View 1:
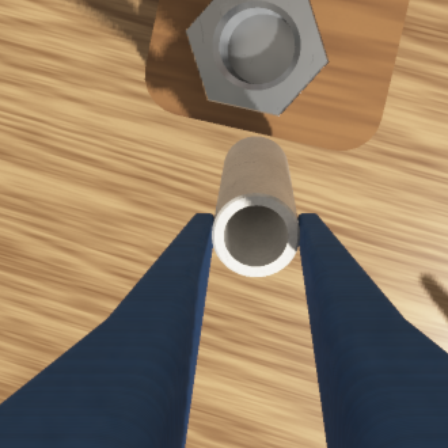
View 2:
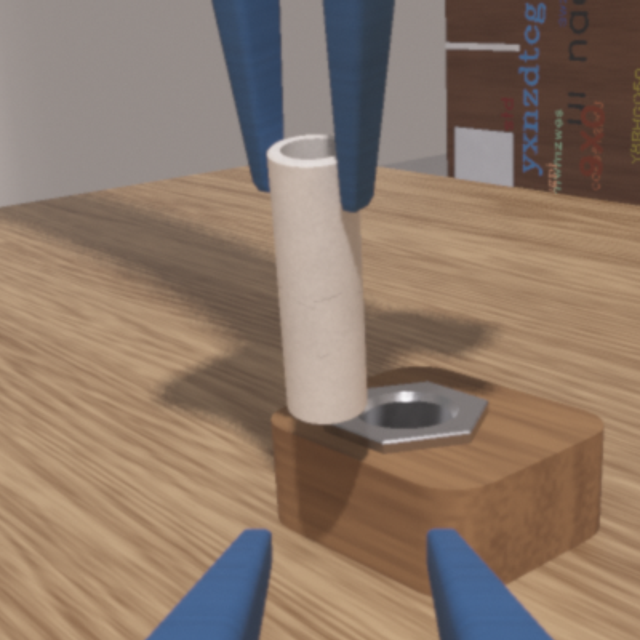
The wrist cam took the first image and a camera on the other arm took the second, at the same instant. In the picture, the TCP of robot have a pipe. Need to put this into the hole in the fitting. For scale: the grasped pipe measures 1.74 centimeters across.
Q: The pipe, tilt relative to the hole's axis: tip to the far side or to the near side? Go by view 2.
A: Far side
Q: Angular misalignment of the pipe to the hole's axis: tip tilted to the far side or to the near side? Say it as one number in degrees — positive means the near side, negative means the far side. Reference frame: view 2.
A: -10
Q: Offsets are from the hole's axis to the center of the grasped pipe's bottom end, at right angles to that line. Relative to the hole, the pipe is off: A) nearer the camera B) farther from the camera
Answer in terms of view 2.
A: A
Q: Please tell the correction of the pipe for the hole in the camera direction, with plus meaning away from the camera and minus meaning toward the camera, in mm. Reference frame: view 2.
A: +28 mm
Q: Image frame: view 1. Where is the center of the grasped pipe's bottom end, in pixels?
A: (256, 167)
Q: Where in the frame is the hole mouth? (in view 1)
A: (256, 45)
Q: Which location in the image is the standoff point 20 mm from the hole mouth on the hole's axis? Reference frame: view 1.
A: (247, 40)
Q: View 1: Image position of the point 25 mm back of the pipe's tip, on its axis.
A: (256, 192)
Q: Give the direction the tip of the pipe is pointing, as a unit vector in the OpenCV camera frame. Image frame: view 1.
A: [0.00, -0.21, 0.98]
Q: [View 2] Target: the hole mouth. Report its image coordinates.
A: (407, 409)
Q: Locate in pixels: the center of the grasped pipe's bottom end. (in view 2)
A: (327, 402)
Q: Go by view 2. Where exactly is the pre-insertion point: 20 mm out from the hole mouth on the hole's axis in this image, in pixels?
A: (405, 331)
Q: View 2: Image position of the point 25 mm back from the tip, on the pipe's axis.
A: (321, 299)
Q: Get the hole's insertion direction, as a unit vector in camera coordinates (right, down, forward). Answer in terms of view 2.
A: [0.04, 0.93, 0.38]
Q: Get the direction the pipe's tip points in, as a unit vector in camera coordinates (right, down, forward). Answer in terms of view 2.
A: [0.04, 0.84, 0.54]
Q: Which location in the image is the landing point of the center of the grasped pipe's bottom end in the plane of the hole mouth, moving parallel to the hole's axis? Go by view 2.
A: (330, 458)
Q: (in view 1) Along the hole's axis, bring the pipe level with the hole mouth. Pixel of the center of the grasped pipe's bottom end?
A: (261, 163)
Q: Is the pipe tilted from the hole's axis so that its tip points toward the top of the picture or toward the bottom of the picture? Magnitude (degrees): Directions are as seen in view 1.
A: 8° up
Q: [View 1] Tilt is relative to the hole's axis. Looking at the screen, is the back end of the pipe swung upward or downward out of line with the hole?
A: downward
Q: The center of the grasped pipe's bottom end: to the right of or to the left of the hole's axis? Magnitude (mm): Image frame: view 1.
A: 1 mm right
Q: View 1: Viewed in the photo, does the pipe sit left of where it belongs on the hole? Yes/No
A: No
